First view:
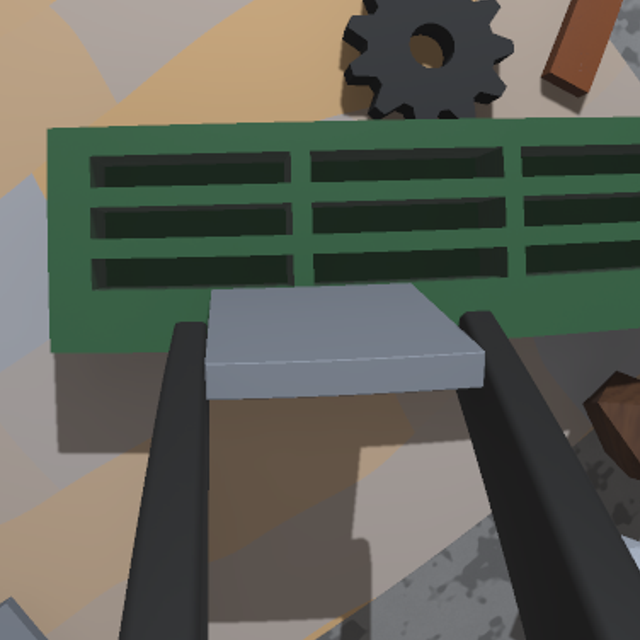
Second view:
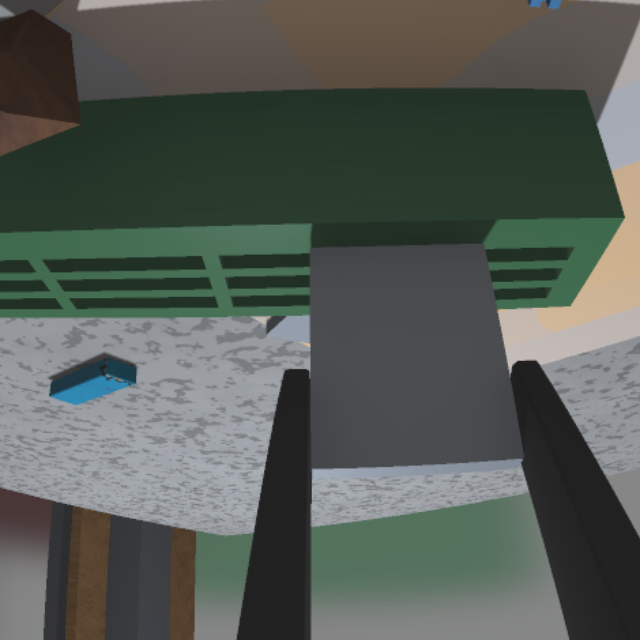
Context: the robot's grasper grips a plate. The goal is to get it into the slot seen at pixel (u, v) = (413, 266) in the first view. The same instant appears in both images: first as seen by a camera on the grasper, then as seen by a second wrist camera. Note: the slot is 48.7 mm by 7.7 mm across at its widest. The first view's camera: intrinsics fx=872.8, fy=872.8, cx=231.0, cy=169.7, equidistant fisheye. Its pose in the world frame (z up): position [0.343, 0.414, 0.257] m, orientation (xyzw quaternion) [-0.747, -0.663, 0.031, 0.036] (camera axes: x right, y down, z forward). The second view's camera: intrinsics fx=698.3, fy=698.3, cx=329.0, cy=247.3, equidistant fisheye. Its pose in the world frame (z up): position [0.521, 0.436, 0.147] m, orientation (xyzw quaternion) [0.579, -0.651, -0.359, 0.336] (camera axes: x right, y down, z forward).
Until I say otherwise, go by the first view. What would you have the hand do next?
Tilt the plate's rear end 9° toward the top of the picture, pivoting on its leading end. Shift the plate 24.9 mm to the right and 7.6 mm toward the top of the picture. Then slide it straight in.
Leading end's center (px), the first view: (312, 299)
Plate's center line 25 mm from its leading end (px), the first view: (323, 324)
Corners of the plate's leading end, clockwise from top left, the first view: (211, 289), (410, 282), (410, 308), (212, 315)
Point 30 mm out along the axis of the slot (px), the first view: (442, 268)
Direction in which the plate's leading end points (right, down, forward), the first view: [0.00, -0.06, 1.00]
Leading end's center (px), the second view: (397, 252)
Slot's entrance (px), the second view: (305, 260)
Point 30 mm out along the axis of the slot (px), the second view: (306, 359)
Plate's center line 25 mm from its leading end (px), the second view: (405, 329)
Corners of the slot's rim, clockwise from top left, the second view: (218, 255), (392, 251), (391, 265), (222, 269)
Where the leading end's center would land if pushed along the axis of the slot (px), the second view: (396, 245)
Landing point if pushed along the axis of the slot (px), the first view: (311, 299)
